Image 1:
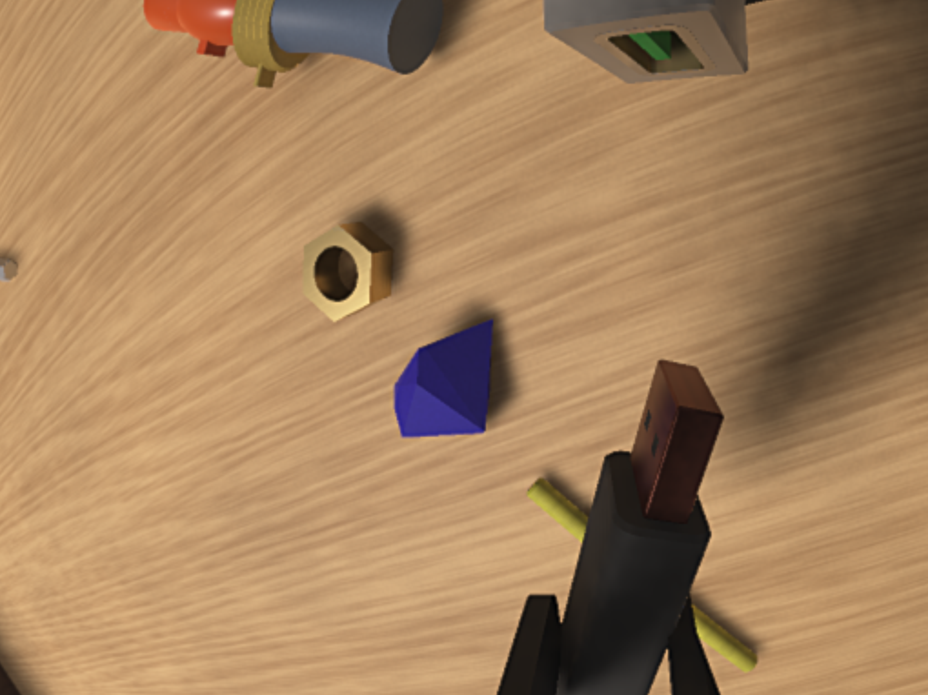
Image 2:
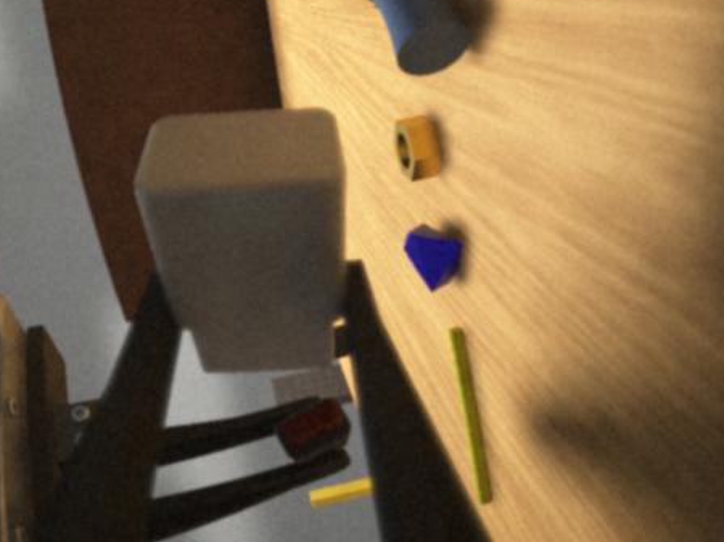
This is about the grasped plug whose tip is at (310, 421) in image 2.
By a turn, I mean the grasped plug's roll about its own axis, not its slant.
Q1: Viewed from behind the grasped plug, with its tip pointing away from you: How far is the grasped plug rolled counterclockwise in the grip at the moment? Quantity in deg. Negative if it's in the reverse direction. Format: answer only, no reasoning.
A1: -6
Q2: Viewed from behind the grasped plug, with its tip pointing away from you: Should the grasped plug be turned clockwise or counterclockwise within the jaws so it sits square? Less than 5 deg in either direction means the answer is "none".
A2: counterclockwise
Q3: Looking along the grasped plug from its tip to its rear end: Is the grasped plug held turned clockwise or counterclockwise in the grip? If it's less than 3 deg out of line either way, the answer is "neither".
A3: counterclockwise
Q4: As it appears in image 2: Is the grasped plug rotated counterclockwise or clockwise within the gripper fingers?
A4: counterclockwise
